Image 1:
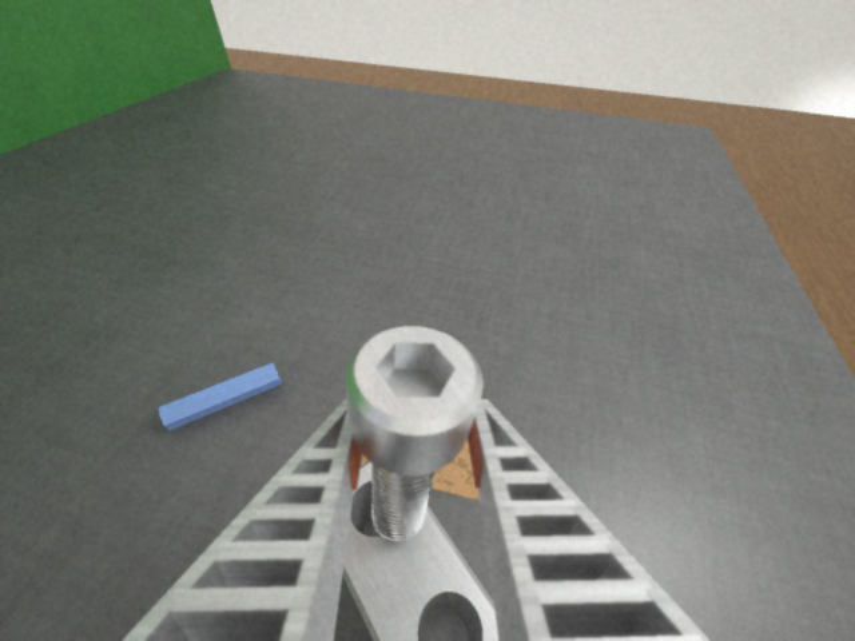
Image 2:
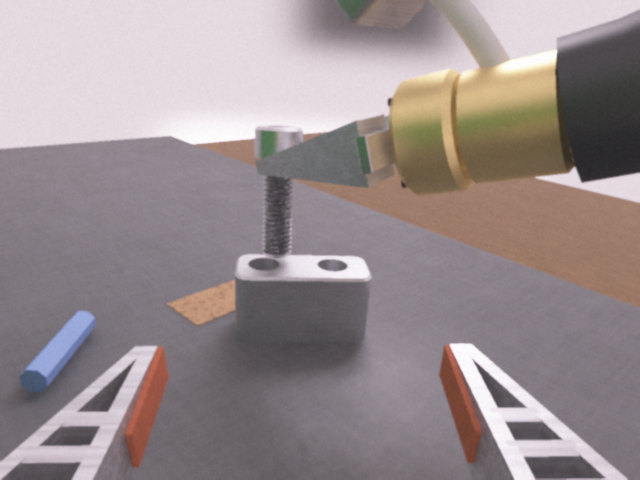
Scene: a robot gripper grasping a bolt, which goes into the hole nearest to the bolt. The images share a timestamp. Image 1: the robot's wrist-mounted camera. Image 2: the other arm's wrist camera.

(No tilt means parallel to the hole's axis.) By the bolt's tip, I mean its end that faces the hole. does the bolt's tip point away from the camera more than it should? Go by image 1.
no
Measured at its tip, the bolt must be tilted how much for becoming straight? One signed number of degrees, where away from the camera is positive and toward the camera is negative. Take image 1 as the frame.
+3°
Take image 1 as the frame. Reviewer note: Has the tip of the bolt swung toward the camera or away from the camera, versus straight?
The tip has swung 3° toward the camera.
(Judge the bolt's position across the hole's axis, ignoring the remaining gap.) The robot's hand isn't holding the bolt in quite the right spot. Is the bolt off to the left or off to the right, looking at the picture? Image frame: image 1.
It's off to the right.
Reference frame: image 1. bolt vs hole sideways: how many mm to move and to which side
7 mm, left
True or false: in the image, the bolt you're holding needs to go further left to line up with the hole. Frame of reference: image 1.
True
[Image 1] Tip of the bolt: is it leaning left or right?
Left.
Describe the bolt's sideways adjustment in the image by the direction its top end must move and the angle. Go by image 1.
Left, 5°
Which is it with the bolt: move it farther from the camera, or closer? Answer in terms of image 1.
Move it farther from the camera, 6 mm.
